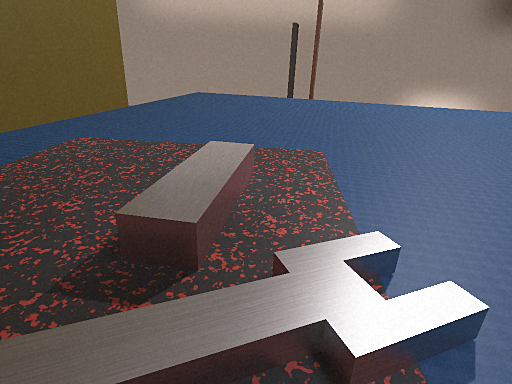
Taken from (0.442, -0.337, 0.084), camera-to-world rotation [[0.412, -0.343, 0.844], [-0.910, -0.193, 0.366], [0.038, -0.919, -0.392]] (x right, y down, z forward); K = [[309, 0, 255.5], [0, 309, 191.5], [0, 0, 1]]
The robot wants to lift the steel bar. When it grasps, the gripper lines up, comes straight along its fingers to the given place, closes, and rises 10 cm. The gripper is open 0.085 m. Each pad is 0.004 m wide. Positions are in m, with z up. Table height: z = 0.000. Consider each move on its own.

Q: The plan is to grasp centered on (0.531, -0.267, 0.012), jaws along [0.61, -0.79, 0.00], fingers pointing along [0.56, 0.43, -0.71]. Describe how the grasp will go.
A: It slips out as the fingers close.

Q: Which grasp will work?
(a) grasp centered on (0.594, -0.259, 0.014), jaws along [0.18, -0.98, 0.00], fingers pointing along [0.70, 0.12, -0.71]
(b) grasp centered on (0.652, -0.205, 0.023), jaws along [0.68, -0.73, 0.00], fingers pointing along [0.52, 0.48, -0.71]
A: (a)

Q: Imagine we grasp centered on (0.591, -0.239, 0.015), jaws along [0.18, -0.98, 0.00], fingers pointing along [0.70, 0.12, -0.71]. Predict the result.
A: It's held firmly, and lifts cleanly.

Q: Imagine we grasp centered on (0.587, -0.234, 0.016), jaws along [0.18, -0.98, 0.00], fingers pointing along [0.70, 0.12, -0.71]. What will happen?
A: It's held firmly, and lifts cleanly.

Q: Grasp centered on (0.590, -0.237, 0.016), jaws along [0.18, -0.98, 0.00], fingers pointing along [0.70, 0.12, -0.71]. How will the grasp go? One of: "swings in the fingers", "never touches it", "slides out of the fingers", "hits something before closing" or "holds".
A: holds

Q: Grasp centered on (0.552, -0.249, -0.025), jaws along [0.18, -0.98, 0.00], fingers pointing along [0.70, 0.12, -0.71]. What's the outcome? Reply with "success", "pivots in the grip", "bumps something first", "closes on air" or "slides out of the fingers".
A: bumps something first

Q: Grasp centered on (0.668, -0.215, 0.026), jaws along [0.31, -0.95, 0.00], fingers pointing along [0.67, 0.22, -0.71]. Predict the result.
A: The fingers miss it, and close on air.

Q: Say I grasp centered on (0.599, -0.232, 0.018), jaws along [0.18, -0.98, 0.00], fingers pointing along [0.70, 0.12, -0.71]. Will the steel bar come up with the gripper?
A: Yes.
